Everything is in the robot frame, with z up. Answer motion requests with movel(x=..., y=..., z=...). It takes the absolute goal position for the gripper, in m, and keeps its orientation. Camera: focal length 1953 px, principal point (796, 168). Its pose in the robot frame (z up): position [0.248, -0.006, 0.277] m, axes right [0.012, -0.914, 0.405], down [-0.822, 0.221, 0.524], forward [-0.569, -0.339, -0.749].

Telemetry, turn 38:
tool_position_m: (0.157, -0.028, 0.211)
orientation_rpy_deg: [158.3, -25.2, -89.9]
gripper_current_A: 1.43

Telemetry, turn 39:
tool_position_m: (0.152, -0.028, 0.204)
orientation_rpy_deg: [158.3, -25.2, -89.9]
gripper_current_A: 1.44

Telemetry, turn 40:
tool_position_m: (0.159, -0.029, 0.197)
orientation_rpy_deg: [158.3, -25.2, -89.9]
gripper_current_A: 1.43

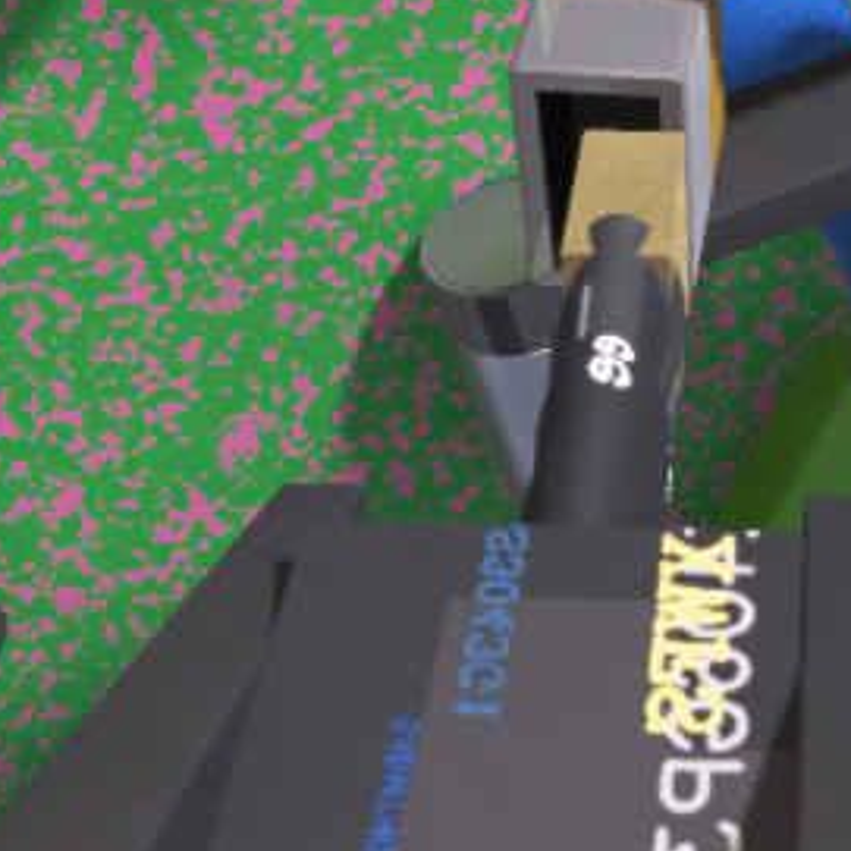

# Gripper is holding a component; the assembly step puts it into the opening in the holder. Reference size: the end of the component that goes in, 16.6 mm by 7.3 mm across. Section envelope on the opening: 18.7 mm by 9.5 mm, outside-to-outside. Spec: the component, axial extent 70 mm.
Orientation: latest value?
[158.3, -25.2, -89.9]
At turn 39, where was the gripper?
(0.152, -0.028, 0.204)
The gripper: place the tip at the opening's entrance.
movel(x=0.158, y=-0.028, z=0.191)
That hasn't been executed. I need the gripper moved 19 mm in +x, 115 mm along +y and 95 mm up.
movel(x=0.178, y=0.086, z=0.292)
